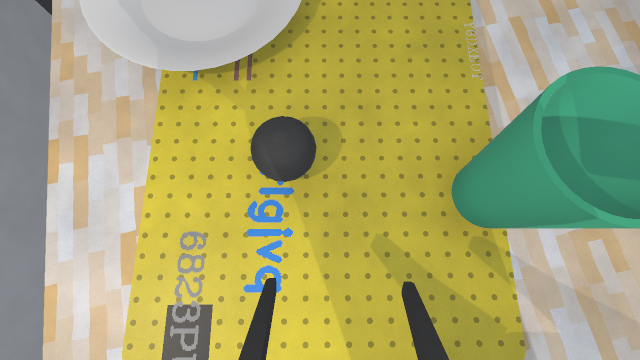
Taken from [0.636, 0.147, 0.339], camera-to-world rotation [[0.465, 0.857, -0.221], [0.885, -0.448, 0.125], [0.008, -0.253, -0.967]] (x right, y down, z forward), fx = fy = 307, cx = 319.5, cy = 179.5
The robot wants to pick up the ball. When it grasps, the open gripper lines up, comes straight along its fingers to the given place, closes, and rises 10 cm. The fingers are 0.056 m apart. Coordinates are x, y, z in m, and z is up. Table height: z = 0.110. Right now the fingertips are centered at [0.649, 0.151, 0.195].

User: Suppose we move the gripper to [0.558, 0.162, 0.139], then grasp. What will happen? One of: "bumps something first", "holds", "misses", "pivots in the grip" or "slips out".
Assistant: holds

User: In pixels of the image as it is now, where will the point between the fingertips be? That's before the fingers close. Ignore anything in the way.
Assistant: [285, 146]

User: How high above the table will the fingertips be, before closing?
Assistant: 0.029 m

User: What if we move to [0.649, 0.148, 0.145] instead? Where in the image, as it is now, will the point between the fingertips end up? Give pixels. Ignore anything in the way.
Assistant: [329, 281]

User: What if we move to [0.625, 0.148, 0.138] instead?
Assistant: [310, 244]

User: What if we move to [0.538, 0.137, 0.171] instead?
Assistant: [226, 118]

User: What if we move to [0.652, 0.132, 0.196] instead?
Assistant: [303, 311]

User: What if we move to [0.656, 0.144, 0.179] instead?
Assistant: [332, 302]

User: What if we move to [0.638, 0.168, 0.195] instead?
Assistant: [361, 242]

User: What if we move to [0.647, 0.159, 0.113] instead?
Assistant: [340, 267]
